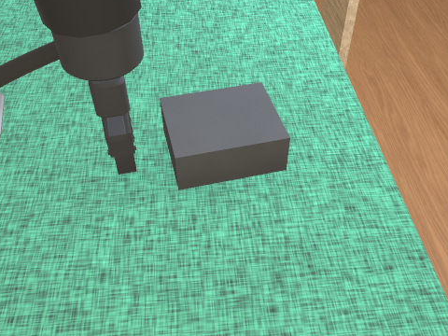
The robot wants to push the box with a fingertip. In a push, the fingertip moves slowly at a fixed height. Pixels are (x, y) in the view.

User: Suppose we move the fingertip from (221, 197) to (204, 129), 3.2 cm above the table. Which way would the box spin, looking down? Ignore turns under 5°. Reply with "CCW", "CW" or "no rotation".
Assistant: CW
